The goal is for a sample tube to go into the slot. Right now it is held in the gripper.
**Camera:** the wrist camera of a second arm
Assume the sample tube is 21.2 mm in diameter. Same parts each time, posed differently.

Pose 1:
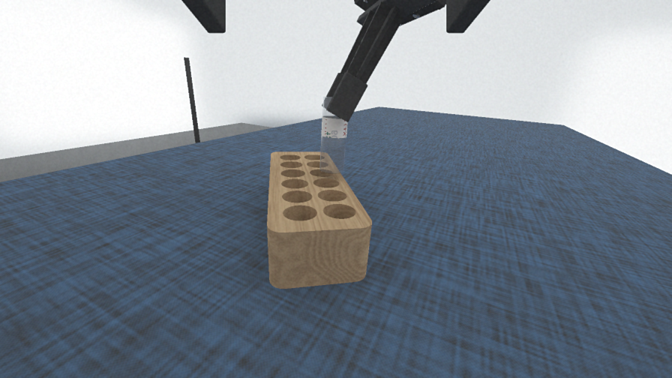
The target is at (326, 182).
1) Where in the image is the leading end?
(331, 170)
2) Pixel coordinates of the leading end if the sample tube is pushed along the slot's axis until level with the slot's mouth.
(331, 176)

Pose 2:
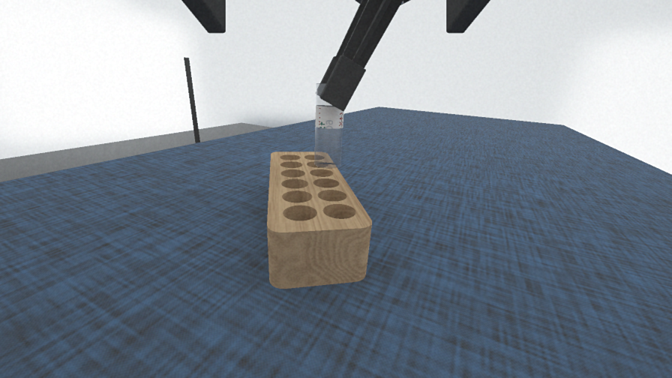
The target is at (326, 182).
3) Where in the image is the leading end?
(327, 165)
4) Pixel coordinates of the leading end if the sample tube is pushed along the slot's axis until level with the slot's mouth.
(326, 183)

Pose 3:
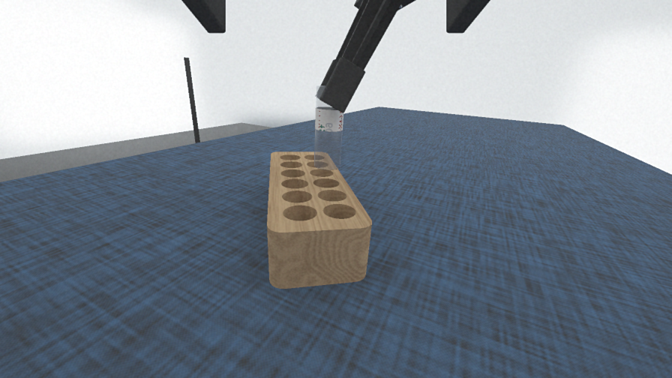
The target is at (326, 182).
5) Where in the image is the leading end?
(327, 166)
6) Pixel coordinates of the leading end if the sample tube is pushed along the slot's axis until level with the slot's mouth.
(326, 182)
